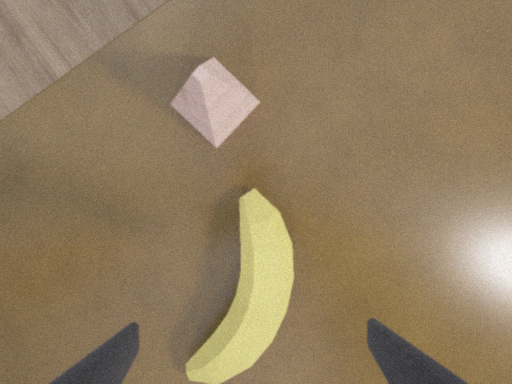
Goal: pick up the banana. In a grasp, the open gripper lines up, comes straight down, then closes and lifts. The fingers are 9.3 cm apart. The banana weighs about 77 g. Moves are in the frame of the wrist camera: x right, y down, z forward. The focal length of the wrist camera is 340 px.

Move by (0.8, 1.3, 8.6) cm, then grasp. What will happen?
It's held firmly, and lifts cleanly.

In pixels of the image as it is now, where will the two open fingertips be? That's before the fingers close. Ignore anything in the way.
(196, 300) and (337, 297)
